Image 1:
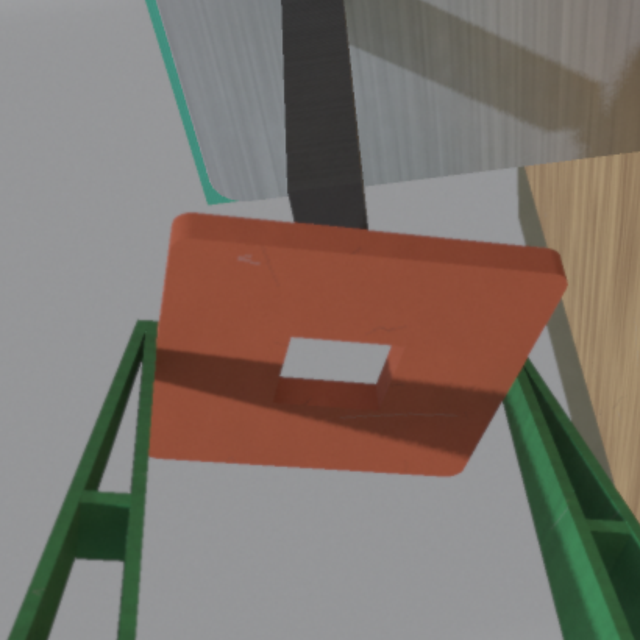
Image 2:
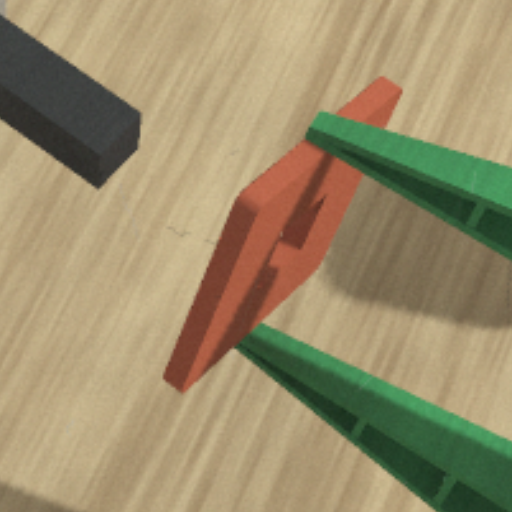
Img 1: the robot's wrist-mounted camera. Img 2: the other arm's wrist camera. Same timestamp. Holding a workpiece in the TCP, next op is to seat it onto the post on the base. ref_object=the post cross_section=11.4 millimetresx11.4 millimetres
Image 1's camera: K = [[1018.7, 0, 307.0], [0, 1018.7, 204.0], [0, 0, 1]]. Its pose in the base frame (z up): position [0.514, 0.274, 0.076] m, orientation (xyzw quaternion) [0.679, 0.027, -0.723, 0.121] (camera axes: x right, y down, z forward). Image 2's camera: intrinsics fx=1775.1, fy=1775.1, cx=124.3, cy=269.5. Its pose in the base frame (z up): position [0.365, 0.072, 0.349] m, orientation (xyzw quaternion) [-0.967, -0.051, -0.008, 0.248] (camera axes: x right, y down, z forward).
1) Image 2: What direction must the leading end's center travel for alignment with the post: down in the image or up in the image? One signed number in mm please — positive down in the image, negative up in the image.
4
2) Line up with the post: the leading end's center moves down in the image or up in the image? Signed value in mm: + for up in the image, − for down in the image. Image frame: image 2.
-4
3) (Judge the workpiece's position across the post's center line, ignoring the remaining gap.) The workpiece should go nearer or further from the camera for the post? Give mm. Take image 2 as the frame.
Nearer, 2 mm.
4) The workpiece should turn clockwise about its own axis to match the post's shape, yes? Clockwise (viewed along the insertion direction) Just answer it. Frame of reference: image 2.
no
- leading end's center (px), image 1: [335, 348]
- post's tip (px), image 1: [329, 212]
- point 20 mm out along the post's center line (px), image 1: [336, 313]
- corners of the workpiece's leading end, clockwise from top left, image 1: [173, 208], [566, 248], [455, 452], [144, 431]
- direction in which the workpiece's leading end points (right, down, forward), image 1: [-0.04, -0.72, 0.70]
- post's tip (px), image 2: [119, 151]
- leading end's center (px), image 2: [271, 227]
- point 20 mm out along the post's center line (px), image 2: [209, 215]
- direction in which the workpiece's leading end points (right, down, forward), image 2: [-0.77, -0.57, 0.28]
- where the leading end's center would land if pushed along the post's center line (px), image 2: [137, 133]
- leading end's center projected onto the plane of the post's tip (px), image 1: [324, 190]
